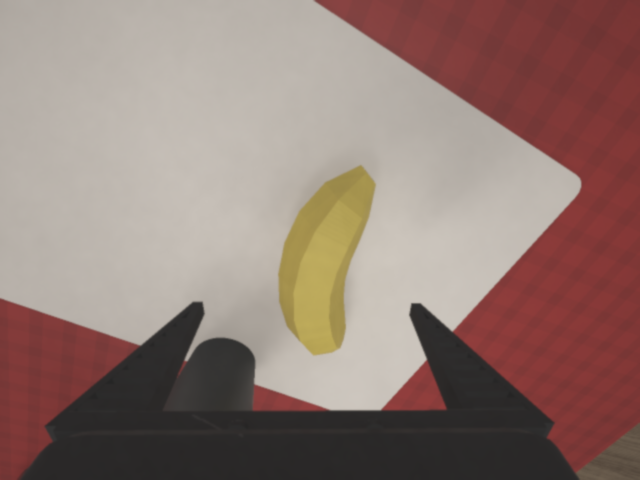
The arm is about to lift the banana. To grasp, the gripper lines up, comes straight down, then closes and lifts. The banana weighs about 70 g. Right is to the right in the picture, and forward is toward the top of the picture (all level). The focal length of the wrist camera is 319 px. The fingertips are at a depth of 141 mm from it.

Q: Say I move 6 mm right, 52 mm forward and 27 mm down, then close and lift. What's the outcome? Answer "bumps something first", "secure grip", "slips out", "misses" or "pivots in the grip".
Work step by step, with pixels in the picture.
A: Open fingertips: [218, 174] and [421, 179]
Their height above the table: 19 mm
Way in: clear.
Between the pads: nothing. They close 2 mm to the side of it.
Answer: misses

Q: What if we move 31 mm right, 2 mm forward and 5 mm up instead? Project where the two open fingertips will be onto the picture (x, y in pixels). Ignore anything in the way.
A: [274, 309] and [486, 310]

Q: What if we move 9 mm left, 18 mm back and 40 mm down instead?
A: [214, 289] and [372, 290]

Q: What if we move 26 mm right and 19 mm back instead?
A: [266, 340] and [459, 340]

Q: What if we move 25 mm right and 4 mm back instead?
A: [262, 314] and [463, 315]
